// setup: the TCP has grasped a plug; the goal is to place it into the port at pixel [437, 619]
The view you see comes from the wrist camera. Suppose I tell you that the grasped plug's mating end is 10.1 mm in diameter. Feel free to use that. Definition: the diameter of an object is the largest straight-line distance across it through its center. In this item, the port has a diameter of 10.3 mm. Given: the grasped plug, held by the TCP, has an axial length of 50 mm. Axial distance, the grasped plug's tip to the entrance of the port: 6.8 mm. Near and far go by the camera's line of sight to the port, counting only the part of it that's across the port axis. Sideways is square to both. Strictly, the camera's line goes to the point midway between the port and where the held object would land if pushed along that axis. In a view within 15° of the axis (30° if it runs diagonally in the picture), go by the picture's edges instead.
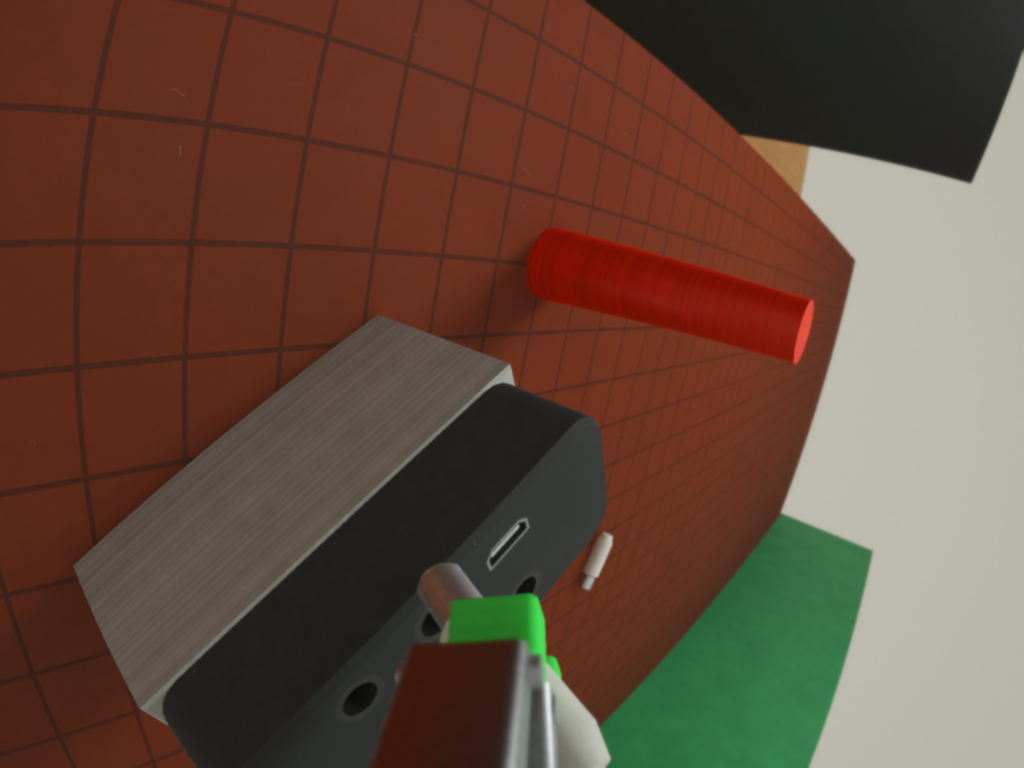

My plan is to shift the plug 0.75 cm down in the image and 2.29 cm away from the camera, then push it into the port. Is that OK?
Not yet. Tilt the plug's rear end 17° up in the image and 3° away from the camera, pivoting on its tip. Then make that move, and guide it straight in.
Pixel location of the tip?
(435, 576)
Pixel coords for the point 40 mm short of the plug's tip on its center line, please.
(552, 731)
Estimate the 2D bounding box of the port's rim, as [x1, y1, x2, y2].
[421, 601, 452, 636]
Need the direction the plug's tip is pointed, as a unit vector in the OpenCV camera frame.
[-0.55, -0.47, 0.69]
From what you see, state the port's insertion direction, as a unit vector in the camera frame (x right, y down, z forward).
[-0.76, -0.31, 0.57]
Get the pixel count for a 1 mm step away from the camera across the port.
2.1
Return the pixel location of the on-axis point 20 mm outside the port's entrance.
(500, 664)
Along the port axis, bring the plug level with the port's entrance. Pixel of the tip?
(412, 560)
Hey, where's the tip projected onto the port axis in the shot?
(457, 634)
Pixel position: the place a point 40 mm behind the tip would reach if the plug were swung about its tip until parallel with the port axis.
(601, 683)
